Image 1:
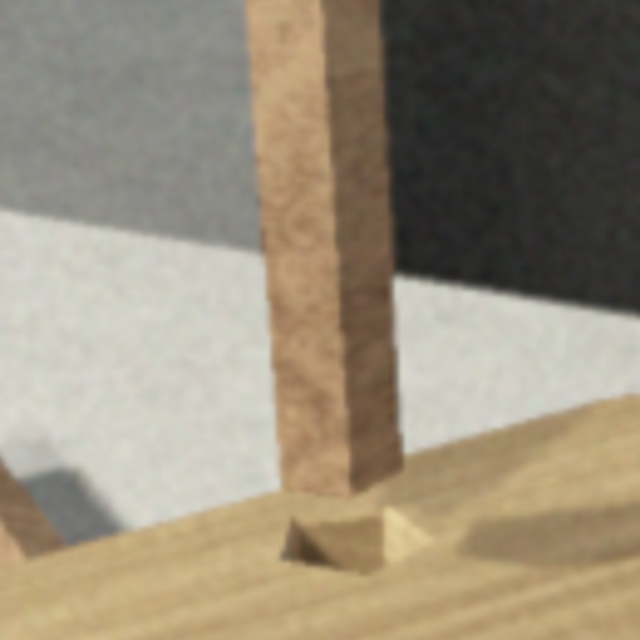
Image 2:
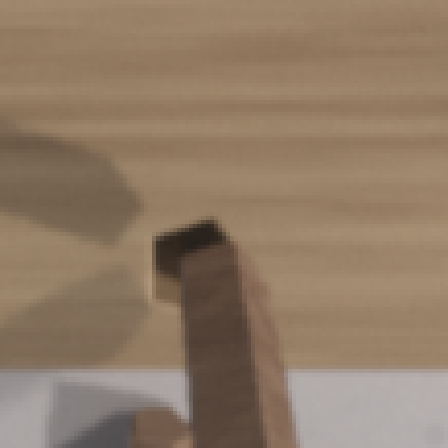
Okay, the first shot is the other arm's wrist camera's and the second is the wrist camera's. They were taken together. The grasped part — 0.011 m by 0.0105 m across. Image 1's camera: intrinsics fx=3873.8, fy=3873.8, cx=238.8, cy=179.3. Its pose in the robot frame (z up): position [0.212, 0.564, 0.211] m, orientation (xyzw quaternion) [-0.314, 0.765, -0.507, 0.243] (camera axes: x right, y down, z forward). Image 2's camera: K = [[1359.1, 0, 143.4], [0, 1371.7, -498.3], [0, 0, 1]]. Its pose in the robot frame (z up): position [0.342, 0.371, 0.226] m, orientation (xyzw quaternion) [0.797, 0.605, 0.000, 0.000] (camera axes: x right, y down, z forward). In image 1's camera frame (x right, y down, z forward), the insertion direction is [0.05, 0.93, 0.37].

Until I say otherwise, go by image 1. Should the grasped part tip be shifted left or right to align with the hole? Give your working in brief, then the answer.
Leading end at (338, 473), hole at (352, 539)
Gap along the axis ≈ 8.6 mm
Pushed straight in, it lands at (342, 561)
Its miss has a component of 10.2 px left
Scale that way ≈ 11.28 px/mm
Offset = 10.2 / 11.28 = 0.9 mm
Answer: Right
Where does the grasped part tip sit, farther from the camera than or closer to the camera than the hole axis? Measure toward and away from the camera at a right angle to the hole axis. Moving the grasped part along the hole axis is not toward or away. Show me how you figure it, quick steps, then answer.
Image 1: leading end at (338, 473), hole at (352, 539)
Image 2: leading end at (220, 283), hole at (194, 270)
Let g be the gap along the axis, d the offset away from image 1's camera, and s the offset to the right in image 1
s ≈ -0.9 mm
In image 1 it looks 5.8 mm out along the axis: 0.89 g + 0.45 d = 5.8
In image 2 it looks 3.0 mm across the axis (right is positive): -0.53 d - 0.85 s = 3.0
Solving: g = 8.6 mm, d = -4.2 mm
Answer: Closer
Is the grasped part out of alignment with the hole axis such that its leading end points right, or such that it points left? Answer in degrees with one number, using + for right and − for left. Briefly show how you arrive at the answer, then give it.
Leading end at (338, 473)
30 mm back along its center line: (318, 154)
If it were straight, that would be at (323, 153)
The difference has a component of 4.7 px left
At about 11.84 px/mm, that's 4.7 / 11.84 = 0.4 mm
Its rear end leans asin(0.4 / 30) = 1° that way, so its leading end points right
Answer: 1
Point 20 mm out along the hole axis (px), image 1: (342, 334)
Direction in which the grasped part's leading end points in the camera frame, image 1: [0.07, 0.92, 0.37]
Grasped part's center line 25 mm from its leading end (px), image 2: (238, 425)
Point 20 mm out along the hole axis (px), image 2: (201, 372)
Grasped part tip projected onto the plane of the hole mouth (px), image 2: (216, 244)
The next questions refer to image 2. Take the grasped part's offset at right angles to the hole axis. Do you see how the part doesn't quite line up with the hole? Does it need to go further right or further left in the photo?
It needs to go further left.
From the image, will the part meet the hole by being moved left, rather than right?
Yes
